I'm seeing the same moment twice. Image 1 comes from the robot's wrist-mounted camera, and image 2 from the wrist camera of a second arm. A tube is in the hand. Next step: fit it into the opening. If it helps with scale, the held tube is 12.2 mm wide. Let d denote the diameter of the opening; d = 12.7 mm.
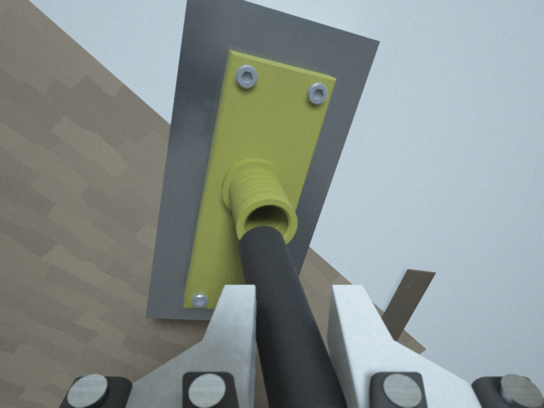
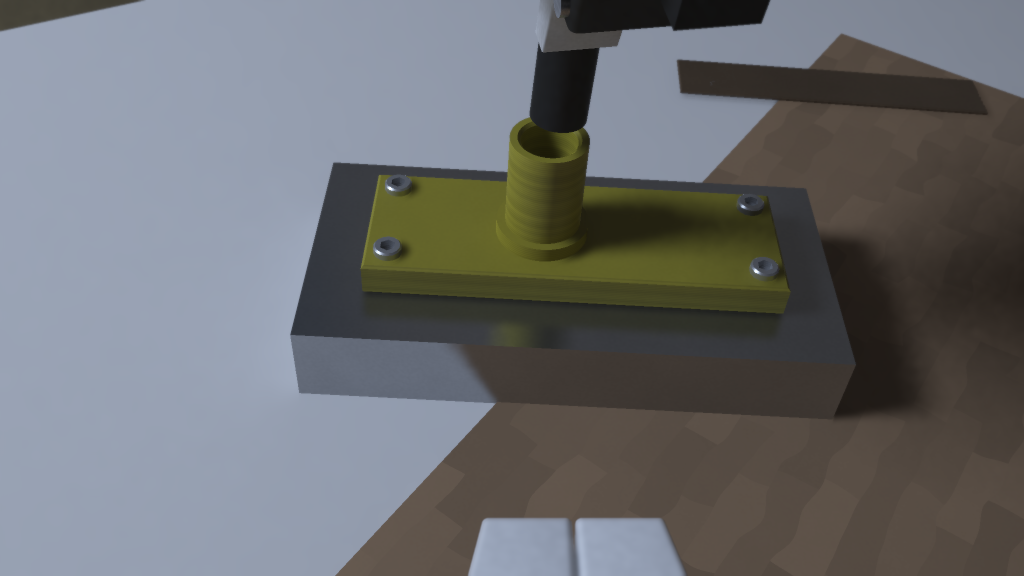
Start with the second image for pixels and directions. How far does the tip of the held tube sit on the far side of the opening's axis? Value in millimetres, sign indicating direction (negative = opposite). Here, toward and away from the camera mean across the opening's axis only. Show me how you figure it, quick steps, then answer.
The second image: tip at (558, 115), opening at (549, 138)
The first image: tip at (261, 245), opening at (267, 226)
Let g be the gap along the axis, d the offset away from the second image's camera, and s the offset to the right in the second image
s ≈ 1.3 mm
In the second image it looks 4.8 mm out along the axis: 0.81 g + 0.59 d = 4.8
In the first image it looks -3.1 mm across the axis (right is positive): 0.83 d - 0.56 s = -3.1
Solving: g = 8.0 mm, d = -2.9 mm
So: -2.9
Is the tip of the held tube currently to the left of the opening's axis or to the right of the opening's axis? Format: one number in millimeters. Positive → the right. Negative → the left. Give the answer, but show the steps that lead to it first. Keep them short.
Tip at (558, 115), opening at (549, 138)
Gap along the axis ≈ 8.0 mm
Pushed straight in, it lands at (555, 146)
Its miss has a component of 6.2 px to the right
Scale that way ≈ 4.64 px/mm
Offset = 6.2 / 4.64 = 1.3 mm
So: 1.3
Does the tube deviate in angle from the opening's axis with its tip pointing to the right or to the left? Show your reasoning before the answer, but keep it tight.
Tip at (558, 115)
10 mm back along its center line: (564, 74)
If it were straight, that would be at (562, 74)
The difference has a component of 2.3 px to the right
At about 4.94 px/mm, that's 2.3 / 4.94 = 0.5 mm
Its tail end leans asin(0.5 / 10) = 3° that way, so its tip points to the left
So: left
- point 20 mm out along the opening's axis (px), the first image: (283, 271)
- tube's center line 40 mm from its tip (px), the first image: (303, 390)
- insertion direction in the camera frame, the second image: [-0.05, 0.71, 0.70]
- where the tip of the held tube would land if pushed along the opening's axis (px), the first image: (256, 229)
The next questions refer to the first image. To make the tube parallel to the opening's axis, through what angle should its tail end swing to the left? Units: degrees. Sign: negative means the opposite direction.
-1
